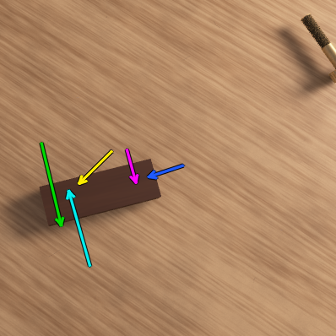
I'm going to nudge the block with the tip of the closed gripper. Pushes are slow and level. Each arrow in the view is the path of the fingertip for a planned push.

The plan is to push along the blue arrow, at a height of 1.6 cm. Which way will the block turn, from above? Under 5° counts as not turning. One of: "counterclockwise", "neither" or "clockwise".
neither
